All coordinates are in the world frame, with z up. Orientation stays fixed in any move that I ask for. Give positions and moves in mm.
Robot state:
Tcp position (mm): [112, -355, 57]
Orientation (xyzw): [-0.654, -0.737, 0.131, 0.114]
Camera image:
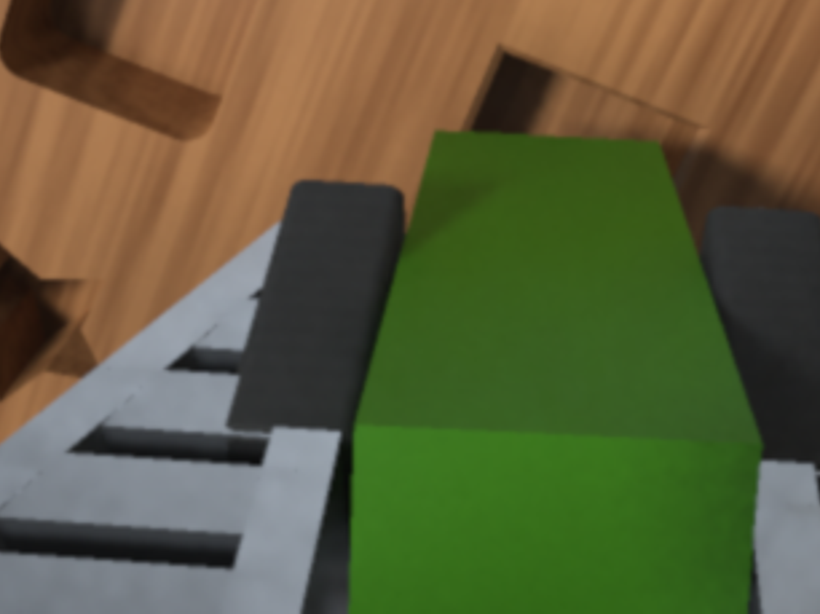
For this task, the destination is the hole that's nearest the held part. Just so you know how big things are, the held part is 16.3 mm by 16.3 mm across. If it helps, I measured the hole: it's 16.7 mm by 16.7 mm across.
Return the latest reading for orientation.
[-0.654, -0.737, 0.131, 0.114]

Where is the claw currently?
[112, -355, 57]
